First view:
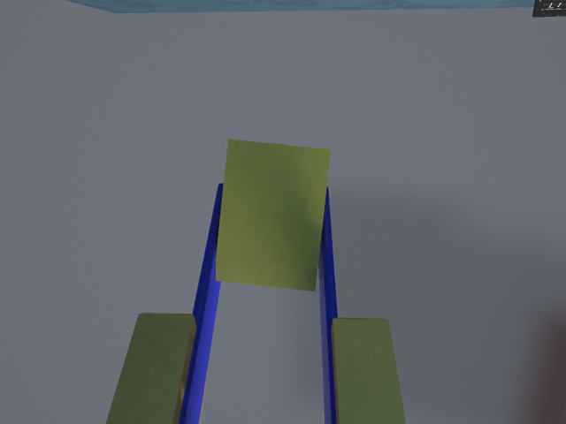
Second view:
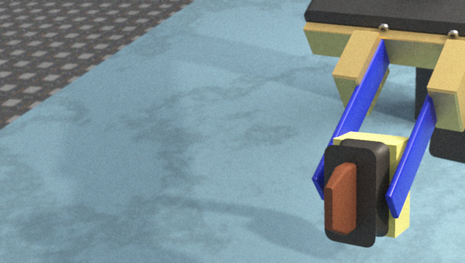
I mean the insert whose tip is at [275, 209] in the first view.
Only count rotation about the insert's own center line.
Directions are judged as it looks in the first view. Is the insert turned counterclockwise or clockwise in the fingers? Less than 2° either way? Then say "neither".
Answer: clockwise

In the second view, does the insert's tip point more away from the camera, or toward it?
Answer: toward

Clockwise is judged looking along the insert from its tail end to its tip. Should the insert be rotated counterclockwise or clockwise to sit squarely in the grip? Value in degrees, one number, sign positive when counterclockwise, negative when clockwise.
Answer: 5.0
